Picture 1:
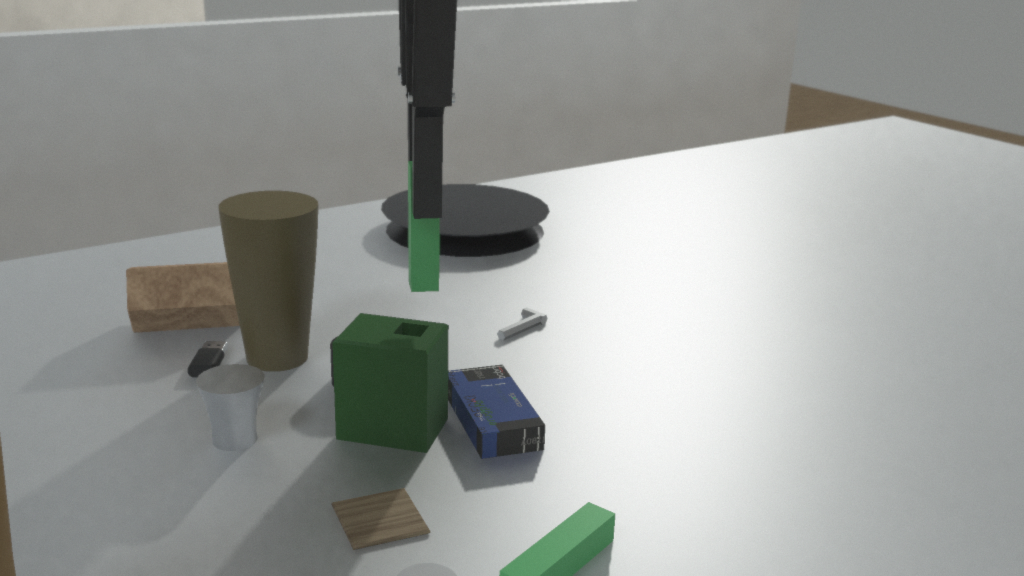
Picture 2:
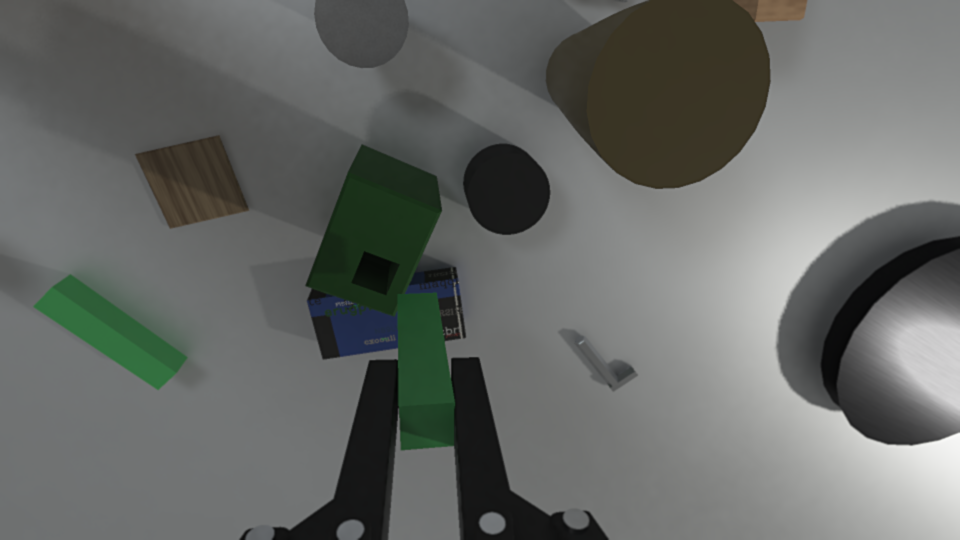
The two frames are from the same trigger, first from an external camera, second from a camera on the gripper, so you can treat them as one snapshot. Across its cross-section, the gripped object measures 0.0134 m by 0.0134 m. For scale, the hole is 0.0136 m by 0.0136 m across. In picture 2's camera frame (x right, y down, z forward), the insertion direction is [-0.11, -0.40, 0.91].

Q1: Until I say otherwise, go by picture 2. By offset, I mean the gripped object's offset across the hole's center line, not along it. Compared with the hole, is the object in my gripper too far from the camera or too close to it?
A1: It's too far from the camera.
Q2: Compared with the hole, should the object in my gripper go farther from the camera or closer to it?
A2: It should go closer to the camera.
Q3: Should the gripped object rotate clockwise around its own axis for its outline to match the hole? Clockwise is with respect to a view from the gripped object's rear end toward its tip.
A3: Yes
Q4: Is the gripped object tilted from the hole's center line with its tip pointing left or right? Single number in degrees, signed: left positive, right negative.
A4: 2
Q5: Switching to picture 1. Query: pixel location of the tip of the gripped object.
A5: x=423, y=287
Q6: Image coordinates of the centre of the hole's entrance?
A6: x=411, y=329
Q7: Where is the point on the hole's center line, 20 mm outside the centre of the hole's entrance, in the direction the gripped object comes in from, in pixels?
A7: x=411, y=290
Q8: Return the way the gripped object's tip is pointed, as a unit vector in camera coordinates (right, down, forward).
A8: [-0.03, 0.94, 0.34]
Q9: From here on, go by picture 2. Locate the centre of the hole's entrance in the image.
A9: x=375, y=273
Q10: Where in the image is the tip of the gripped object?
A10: x=417, y=310
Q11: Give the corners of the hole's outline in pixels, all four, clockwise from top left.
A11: x=364, y=250, x=399, y=264, x=386, y=295, x=351, y=283
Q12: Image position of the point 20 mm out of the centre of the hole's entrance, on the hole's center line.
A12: x=371, y=297
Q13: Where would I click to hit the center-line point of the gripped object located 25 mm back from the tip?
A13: x=420, y=348
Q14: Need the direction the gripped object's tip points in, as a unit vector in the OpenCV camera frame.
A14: [-0.15, -0.40, 0.91]
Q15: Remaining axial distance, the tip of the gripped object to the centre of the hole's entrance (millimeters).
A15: 15.6 mm
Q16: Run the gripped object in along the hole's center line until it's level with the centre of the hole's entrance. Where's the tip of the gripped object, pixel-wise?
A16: x=417, y=291
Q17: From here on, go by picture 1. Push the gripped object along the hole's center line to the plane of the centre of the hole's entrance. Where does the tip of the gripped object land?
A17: x=423, y=316
